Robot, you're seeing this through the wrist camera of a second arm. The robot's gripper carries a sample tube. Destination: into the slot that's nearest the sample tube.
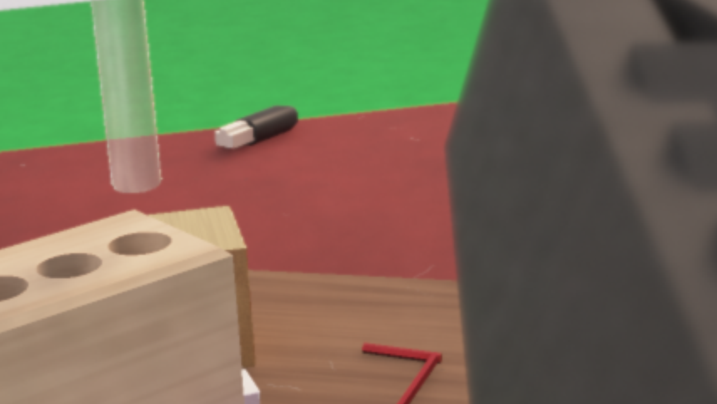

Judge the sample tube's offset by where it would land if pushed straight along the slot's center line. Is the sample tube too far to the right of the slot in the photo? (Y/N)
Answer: Y
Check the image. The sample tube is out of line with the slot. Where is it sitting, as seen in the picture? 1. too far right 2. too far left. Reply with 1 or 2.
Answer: 1
